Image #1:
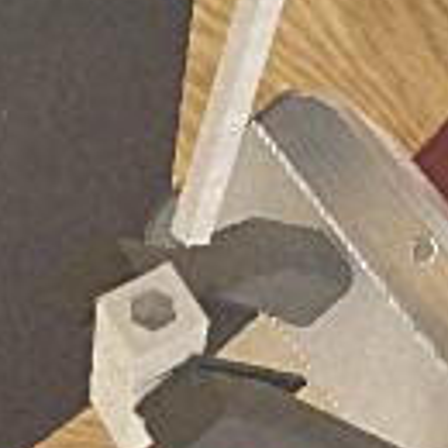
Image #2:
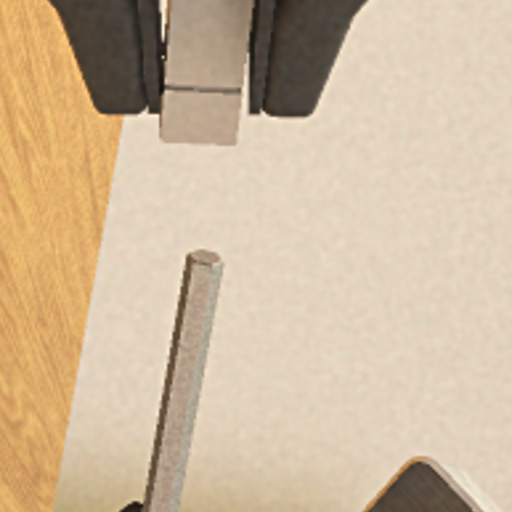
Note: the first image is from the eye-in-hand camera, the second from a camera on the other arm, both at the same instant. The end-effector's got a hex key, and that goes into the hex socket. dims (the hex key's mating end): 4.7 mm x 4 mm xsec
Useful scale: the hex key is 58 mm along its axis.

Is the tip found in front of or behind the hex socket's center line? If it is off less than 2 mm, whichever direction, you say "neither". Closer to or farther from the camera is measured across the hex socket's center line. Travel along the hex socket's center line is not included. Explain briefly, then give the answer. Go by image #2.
Image #2: tip at (205, 256), hex socket at (196, 122)
Image #1: tip at (191, 231), hex socket at (153, 309)
Let g be the gap along the axis, d the offset away from image #2's camera, and s the offset to the right in image #2
s ≈ 2.7 mm
In image #2 it looks 15.8 mm out along the axis: 0.86 g - 0.51 d + 0.01 s = 15.8
In image #1 it looks 2.9 mm across the axis (right is positive): -0.74 d + 0.67 s = 2.9
Solving: g = 17.5 mm, d = -1.5 mm
=> neither
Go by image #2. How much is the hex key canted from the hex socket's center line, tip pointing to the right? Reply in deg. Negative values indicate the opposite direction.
+4
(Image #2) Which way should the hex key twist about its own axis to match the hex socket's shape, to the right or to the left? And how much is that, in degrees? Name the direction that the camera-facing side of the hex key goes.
Left, 17°
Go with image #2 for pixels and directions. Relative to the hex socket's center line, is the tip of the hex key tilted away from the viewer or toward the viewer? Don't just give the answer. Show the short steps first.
Tip at (205, 256)
30 mm back along its center line: (167, 470)
If it were straight, that would be at (186, 438)
The difference has a component of 38.2 px toward the viewer
At about 5.88 px/mm, that's 38.2 / 5.88 = 6.5 mm
Its rear end leans asin(6.5 / 30) = 13° that way, so its tip points away from the viewer
=> Away
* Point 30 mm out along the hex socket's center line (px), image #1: (172, 148)
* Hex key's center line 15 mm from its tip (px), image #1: (223, 124)
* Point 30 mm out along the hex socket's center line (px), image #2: (176, 326)
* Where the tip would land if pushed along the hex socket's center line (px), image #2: (219, 132)
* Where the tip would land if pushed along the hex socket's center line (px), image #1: (178, 320)
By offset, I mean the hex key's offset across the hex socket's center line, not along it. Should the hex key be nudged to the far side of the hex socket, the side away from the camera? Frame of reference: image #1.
Yes
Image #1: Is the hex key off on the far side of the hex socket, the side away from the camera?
No
